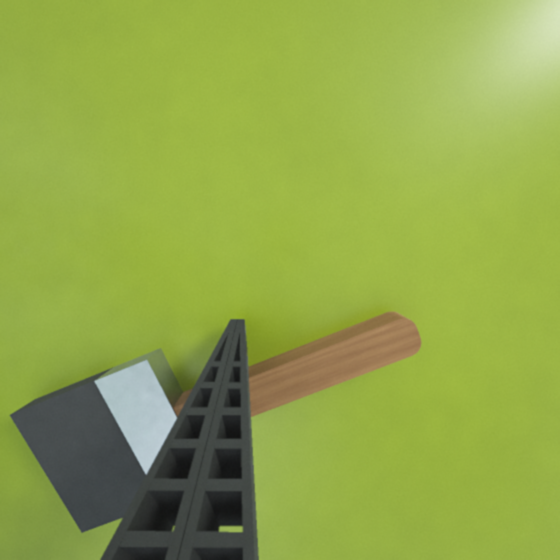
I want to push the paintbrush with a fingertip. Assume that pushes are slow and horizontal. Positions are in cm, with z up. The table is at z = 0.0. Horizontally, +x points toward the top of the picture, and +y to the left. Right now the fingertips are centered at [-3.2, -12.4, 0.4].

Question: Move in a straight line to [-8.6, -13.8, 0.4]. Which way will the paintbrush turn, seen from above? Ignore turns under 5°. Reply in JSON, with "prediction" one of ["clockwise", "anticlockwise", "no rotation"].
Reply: {"prediction": "clockwise"}

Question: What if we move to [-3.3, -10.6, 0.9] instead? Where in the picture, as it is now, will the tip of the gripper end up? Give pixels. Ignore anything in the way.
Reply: [196, 338]

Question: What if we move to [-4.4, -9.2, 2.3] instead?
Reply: [151, 378]
